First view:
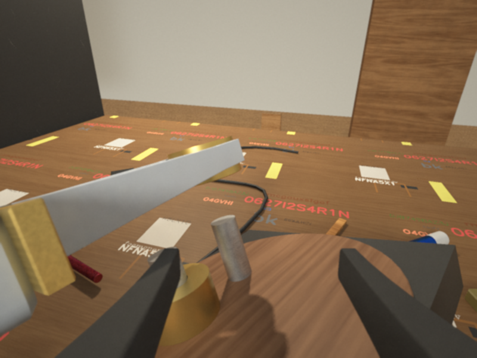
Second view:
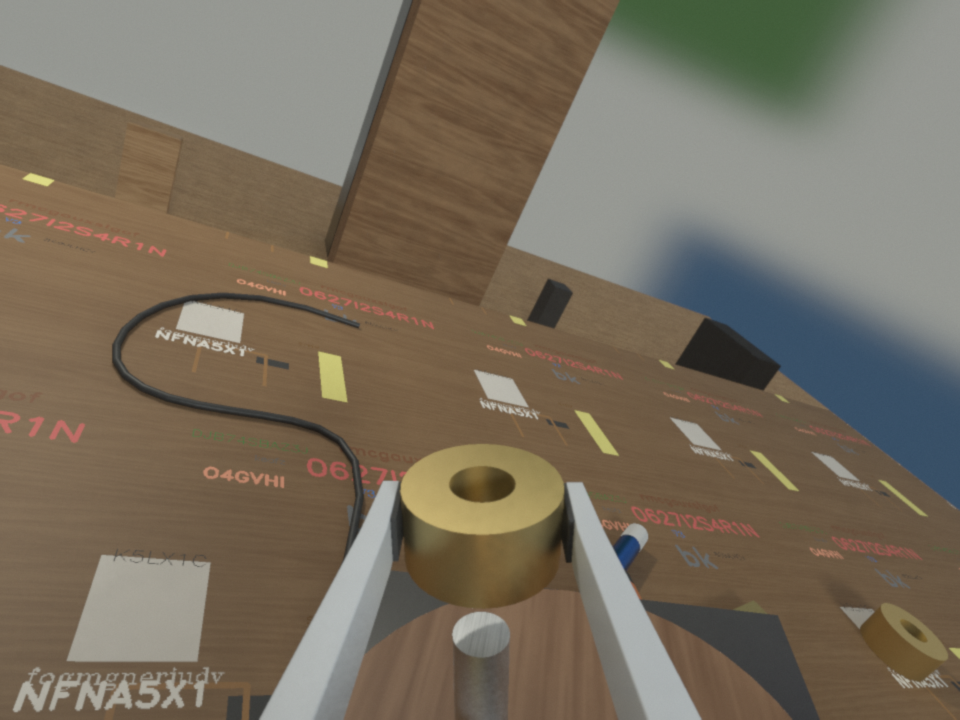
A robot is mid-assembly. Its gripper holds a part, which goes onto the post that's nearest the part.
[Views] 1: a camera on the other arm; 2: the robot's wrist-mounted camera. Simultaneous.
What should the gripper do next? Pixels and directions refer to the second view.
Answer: It's lined up and straight, so slide it straight on.
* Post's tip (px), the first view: [222, 220]
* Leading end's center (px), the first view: [210, 177]
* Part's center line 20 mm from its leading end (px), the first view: [200, 148]
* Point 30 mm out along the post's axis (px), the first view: [209, 176]
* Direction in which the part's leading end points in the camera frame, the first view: [0.28, 0.95, 0.13]
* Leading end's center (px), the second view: [482, 551]
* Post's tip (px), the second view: [481, 633]
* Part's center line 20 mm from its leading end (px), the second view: [482, 489]
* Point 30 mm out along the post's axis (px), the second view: [481, 549]
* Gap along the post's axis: 29.2 mm
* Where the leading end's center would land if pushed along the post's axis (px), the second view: [482, 633]
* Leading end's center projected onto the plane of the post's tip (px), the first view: [223, 219]
